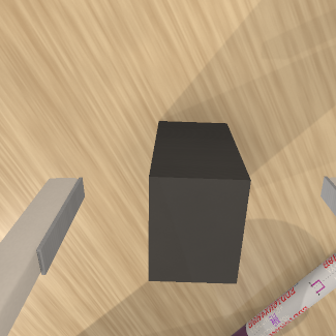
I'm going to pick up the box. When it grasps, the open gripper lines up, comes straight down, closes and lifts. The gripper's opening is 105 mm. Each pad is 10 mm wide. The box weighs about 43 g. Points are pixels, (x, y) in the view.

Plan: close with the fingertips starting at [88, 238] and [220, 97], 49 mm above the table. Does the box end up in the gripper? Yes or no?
No
